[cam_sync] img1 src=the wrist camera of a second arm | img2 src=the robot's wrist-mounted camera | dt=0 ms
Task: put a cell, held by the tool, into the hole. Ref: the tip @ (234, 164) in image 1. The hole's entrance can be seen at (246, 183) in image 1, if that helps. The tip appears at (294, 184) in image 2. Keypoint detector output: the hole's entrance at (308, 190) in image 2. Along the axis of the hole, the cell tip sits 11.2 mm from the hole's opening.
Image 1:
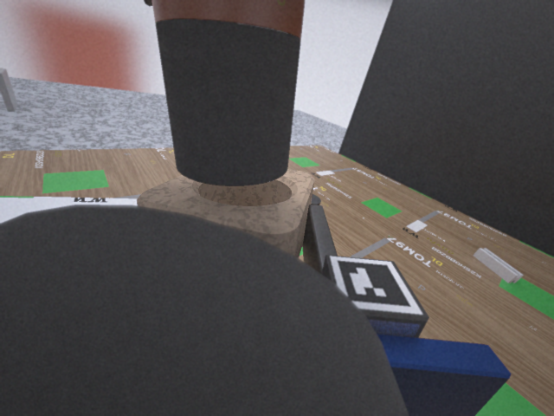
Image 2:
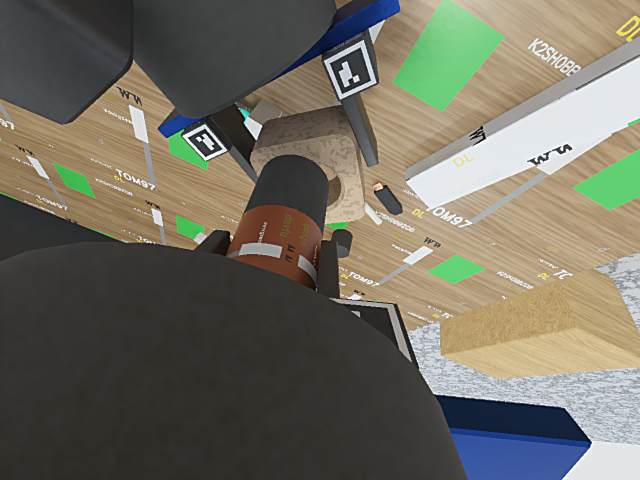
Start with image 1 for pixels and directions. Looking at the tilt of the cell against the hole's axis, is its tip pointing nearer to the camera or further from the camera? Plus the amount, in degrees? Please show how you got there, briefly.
If it were straight, the cell would be seen about 74° from end-on
It's seen about 70° from end-on
Its rear end leans 74 - 70 = 4° nearer to the camera, so its tip points further from the camera
So: 4 degrees further

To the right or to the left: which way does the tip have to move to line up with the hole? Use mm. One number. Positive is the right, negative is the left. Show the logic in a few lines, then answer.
Tip at (234, 164), hole at (246, 183)
Gap along the axis ≈ 11.2 mm
Pushed straight in, it lands at (234, 198)
Its miss has a component of 12.1 px to the left
Scale that way ≈ 2.84 px/mm
Offset = 12.1 / 2.84 = 4.3 mm
So: 4.3

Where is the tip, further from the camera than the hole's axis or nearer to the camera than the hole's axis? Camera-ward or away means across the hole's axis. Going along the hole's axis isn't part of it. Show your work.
Image 1: tip at (234, 164), hole at (246, 183)
Image 2: tip at (294, 184), hole at (308, 190)
Let g be the gap along the axis, d the offset away from image 1's camera, and s the offset to the right in image 1
s ≈ -4.2 mm
In image 1 it looks 5.7 mm out along the axis: 0.94 g + 0.34 d + 0.01 s = 5.7
In image 2 it looks -6.8 mm across the axis (right is positive): 0.71 d - 0.71 s = -6.8
Solving: g = 11.1 mm, d = -13.8 mm
So: nearer

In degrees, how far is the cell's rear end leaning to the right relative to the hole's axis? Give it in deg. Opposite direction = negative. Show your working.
Tip at (234, 164)
30 mm back along its center line: (232, 46)
If it were straight, that would be at (234, 48)
The difference has a component of 2.1 px to the left
At about 4.13 px/mm, that's 2.1 / 4.13 = 0.5 mm
Its rear end leans asin(0.5 / 30) = 1° that way, so its tip points to the right
So: -1

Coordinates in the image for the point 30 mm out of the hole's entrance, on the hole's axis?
(248, 98)

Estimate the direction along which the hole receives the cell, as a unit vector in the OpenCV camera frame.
[-0.08, 0.90, 0.42]

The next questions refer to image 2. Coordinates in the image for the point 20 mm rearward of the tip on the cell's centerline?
(286, 214)

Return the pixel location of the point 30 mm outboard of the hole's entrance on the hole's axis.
(301, 234)

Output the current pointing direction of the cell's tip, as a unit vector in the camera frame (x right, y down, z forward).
[0.11, -0.75, 0.65]

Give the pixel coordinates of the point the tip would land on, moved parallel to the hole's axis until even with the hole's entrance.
(297, 169)
